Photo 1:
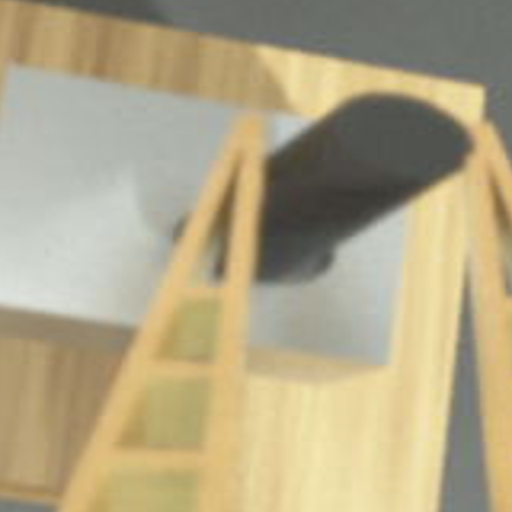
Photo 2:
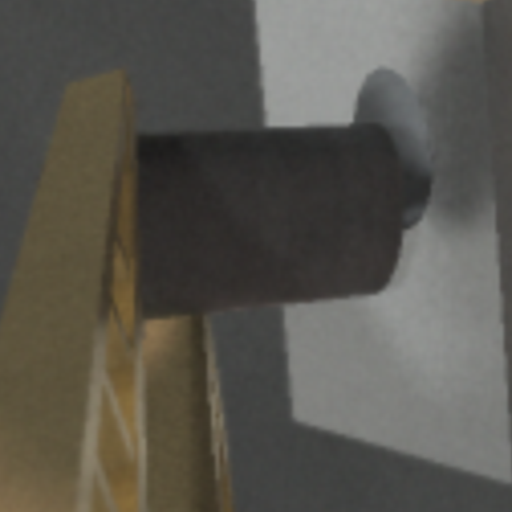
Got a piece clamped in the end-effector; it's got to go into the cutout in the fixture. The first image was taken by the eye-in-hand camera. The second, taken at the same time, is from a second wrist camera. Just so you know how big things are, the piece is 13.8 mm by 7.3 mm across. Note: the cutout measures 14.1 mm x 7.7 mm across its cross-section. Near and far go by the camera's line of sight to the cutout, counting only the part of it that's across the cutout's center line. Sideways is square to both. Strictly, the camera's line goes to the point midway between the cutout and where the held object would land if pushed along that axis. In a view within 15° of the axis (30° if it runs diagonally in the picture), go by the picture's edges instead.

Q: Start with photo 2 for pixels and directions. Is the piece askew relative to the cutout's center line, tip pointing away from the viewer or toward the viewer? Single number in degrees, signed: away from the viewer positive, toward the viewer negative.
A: -2

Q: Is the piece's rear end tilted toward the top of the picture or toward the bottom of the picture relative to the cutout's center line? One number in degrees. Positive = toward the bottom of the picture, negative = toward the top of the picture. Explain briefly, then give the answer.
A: Tip at [373, 208]
20 mm back along its center line: [179, 224]
If it were straight, that would be at [221, 305]
The difference has a component of 91.6 px toward the top of the picture
At about 13.67 px/mm, that's 91.6 / 13.67 = 6.7 mm
Its rear end leans asin(6.7 / 20) = 20° that way, so its tip points toward the bottom of the picture
Answer: -20

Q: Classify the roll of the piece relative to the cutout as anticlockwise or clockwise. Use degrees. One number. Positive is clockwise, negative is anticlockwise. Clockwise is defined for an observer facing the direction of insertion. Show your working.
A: Across its tip, its midline runs from [370, 293] to [375, 124]
Matched to the cutout, that would run from [365, 291] to [380, 125]
So it's rolled about 5° anticlockwise
Answer: -5
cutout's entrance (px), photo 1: [264, 244]
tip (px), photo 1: [240, 244]
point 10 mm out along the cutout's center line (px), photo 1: [283, 231]
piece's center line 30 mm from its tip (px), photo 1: [400, 138]
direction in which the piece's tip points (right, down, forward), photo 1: [-0.49, 0.45, 0.75]
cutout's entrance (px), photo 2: [392, 149]
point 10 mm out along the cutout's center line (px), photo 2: [322, 192]
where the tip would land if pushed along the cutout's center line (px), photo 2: [407, 187]
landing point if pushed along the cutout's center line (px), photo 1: [232, 251]

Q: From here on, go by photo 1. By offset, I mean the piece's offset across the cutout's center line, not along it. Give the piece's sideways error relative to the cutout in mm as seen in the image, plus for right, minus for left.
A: -3.2 mm

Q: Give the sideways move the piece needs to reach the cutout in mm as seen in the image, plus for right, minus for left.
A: +3.2 mm
